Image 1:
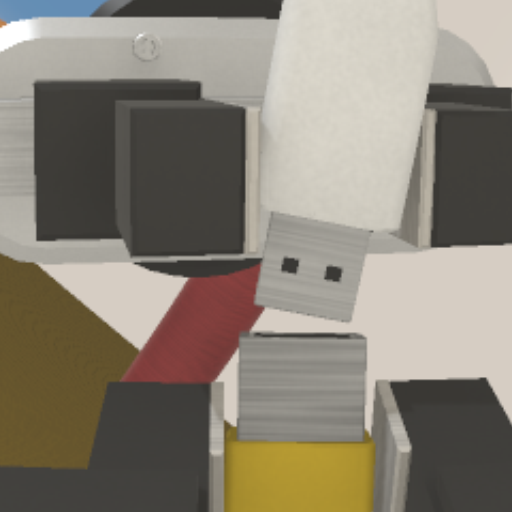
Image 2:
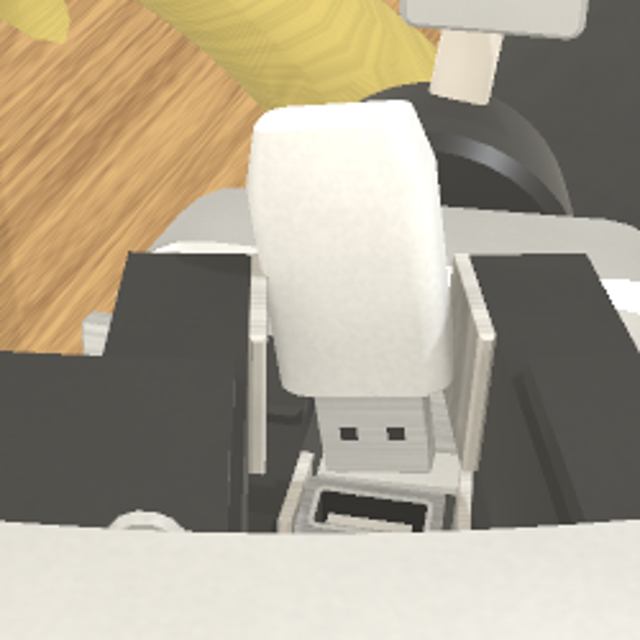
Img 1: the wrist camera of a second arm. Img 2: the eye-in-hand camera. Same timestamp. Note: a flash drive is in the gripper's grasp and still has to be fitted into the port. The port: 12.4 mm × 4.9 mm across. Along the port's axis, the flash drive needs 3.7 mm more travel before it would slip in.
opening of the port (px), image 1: (302, 335)
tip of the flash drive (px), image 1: (302, 309)
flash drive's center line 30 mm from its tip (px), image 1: (350, 68)
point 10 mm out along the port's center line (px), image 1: (303, 258)
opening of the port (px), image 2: (371, 513)
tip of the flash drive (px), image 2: (381, 461)
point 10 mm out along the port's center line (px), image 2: (373, 458)
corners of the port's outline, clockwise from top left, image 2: (321, 489), (428, 504), (422, 538), (312, 522)
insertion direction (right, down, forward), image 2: [0.02, 0.88, 0.48]
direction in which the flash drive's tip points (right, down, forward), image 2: [0.15, 0.95, 0.26]
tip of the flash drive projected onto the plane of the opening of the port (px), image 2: (380, 481)
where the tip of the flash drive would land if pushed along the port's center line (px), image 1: (301, 339)

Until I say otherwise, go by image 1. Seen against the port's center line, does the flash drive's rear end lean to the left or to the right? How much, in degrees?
right, 10.4°

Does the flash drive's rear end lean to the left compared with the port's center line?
no

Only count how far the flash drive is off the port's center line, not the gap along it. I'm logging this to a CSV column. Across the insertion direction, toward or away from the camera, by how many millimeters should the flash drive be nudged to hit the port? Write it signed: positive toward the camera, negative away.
-5

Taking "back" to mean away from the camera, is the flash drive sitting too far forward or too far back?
too far forward

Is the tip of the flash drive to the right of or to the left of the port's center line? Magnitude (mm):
0 mm

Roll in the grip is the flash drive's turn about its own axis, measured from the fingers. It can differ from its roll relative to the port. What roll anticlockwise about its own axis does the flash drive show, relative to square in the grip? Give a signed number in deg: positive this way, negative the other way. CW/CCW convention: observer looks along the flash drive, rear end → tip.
-15.2

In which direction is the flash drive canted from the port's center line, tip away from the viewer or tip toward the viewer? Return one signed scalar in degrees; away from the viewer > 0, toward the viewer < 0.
11.3

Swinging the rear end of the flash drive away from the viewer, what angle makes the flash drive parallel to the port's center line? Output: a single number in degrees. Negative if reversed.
11.3

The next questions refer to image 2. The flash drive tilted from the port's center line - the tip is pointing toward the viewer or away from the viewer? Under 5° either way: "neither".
toward

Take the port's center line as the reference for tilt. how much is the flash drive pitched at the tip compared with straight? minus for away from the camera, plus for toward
+12.9°
